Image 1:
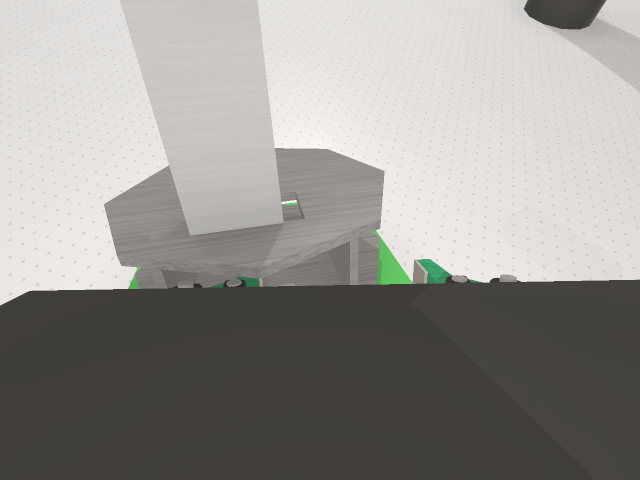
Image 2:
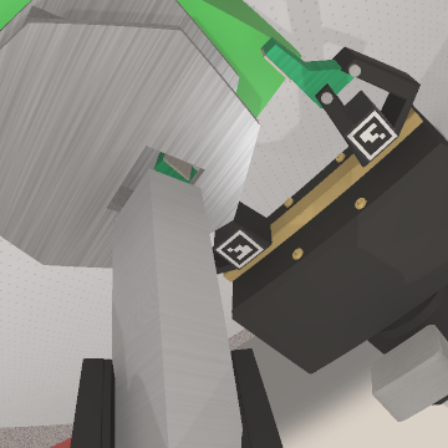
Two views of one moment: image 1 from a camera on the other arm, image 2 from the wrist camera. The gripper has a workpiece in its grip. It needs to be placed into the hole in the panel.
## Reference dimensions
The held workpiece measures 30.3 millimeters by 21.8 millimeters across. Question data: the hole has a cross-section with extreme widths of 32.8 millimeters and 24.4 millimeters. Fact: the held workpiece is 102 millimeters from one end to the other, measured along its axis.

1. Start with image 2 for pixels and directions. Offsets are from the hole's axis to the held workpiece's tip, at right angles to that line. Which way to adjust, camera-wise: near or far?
Near.
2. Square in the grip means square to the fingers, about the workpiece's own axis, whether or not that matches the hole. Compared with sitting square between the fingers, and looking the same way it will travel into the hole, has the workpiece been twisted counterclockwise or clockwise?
clockwise
